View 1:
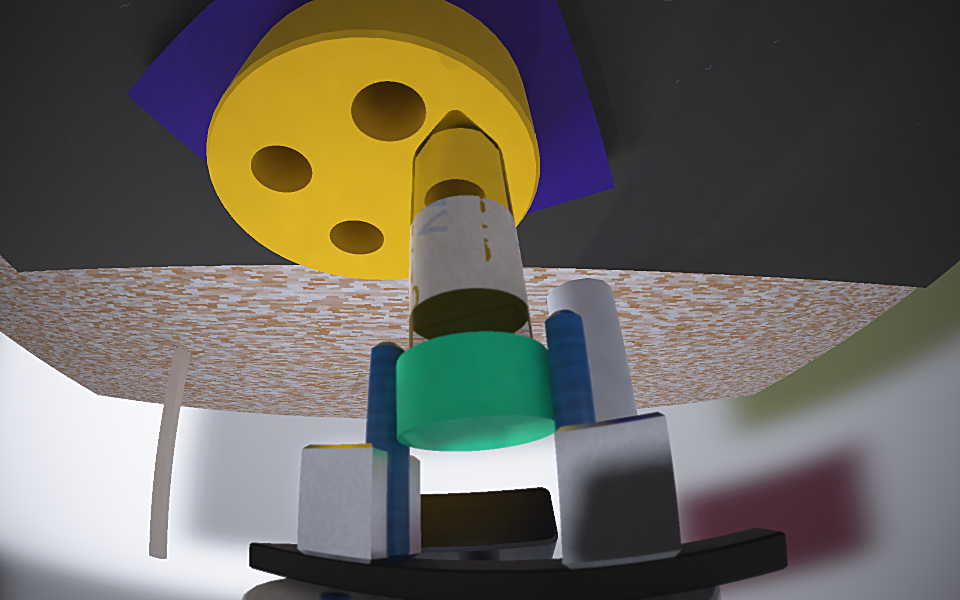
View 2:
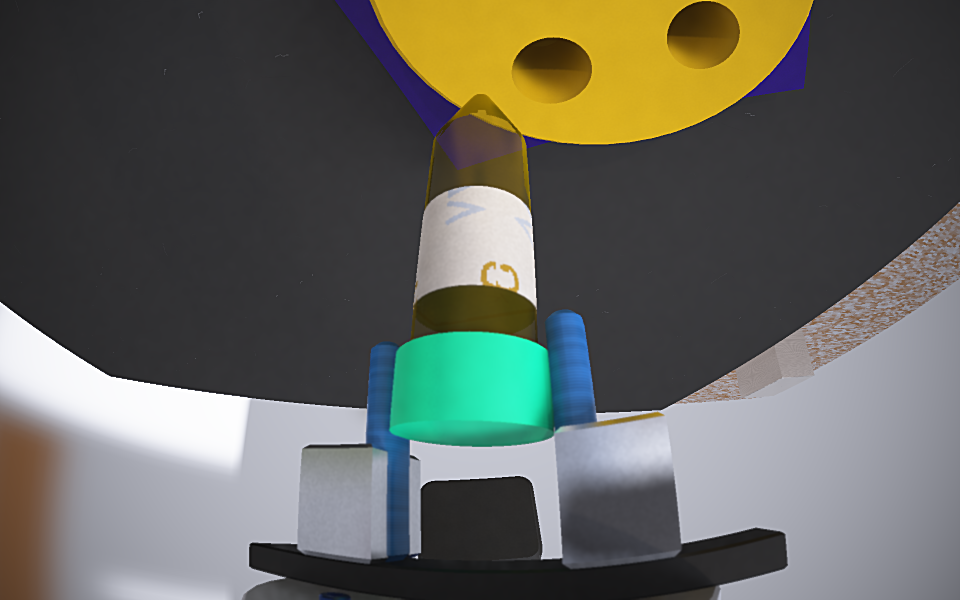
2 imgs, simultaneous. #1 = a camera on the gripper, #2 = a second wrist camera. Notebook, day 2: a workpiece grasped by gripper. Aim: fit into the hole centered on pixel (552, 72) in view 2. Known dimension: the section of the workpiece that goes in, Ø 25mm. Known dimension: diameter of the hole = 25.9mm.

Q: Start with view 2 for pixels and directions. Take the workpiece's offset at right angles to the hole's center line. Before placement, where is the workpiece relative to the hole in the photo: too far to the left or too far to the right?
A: It's too far to the left.
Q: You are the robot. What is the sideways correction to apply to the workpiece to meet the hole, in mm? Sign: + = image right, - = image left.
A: +23.1 mm
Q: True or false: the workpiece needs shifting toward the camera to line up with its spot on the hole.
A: True
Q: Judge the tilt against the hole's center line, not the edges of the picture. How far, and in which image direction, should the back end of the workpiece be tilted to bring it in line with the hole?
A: 2° to the right
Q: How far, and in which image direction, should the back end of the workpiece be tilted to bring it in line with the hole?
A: 2° to the right
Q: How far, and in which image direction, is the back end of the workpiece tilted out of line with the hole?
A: 2° to the left
